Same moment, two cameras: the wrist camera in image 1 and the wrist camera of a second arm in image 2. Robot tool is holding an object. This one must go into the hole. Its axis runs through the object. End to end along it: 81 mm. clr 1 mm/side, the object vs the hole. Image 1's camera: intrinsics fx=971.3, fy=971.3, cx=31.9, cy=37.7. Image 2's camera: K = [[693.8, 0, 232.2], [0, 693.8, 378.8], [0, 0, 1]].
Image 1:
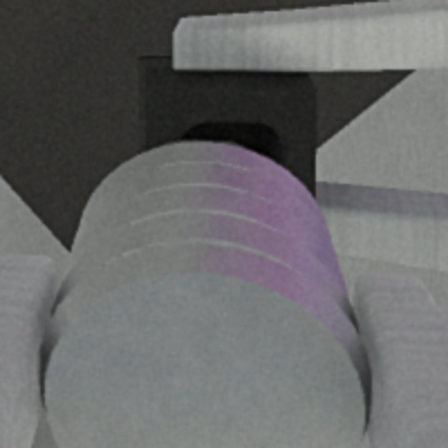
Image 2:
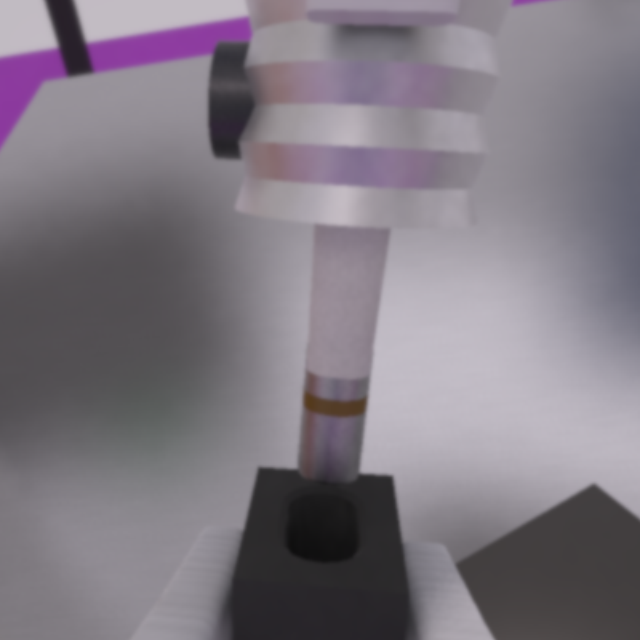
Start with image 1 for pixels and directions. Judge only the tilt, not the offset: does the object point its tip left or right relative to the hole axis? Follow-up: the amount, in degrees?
right, 3 degrees

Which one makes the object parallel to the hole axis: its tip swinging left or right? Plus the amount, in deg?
left, 3 degrees

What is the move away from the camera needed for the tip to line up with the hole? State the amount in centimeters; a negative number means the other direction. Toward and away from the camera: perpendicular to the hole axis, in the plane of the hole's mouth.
+0.15

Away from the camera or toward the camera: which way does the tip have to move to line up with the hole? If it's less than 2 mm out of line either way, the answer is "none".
none

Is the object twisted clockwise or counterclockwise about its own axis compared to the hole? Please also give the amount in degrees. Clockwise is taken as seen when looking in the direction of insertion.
clockwise, 1 degree

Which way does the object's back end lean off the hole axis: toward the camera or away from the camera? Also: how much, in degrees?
toward, 3 degrees

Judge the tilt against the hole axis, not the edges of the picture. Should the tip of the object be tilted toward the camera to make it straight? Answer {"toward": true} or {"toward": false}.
{"toward": true}

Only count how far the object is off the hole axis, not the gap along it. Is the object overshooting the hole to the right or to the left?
left

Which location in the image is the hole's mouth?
(230, 151)

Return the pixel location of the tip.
(203, 164)

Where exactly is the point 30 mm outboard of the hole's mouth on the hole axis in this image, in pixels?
(245, 217)

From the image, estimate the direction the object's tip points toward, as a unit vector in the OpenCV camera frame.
[0.17, -0.21, 0.96]

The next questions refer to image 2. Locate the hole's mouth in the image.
(322, 520)

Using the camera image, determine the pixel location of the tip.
(328, 460)

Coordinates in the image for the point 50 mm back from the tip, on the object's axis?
(360, 138)

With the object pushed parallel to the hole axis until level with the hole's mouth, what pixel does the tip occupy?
(326, 502)

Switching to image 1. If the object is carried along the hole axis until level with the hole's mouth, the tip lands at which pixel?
(200, 149)
